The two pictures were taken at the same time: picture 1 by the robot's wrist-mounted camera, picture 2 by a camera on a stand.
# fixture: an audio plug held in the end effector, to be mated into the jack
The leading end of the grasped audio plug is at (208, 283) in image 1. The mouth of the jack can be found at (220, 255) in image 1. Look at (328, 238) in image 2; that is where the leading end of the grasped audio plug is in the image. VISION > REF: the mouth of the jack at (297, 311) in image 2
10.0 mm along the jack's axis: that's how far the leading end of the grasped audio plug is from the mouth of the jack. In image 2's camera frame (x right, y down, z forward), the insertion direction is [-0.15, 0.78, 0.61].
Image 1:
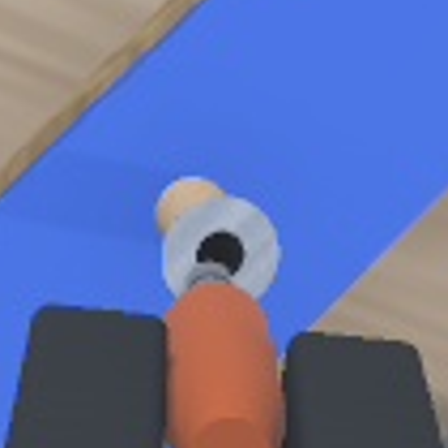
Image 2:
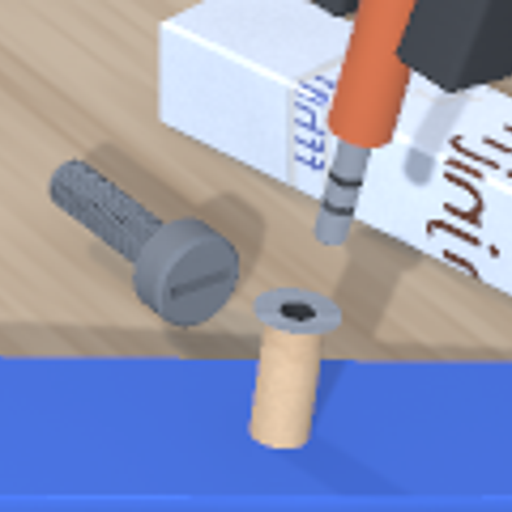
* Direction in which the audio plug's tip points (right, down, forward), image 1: [-0.09, -0.04, 0.99]
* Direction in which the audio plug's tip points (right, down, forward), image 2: [-0.24, 0.71, 0.66]
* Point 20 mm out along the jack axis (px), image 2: (322, 143)
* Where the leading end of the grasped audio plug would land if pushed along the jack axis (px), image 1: (188, 251)
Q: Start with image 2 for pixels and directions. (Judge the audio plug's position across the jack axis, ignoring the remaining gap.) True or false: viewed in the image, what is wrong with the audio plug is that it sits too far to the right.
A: True
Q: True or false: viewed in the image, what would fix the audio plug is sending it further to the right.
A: False
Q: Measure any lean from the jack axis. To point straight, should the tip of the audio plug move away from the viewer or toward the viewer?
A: toward
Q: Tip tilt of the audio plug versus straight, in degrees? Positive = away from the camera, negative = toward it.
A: +5°
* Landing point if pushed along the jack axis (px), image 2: (315, 322)
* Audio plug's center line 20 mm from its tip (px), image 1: (217, 360)
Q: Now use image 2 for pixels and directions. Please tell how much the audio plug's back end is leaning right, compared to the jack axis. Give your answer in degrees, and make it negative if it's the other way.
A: +6
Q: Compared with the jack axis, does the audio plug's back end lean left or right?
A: Right
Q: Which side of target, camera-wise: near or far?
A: Near.
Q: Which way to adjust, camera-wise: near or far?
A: Far.
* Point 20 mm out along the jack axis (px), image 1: (268, 326)
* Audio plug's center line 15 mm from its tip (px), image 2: (362, 119)
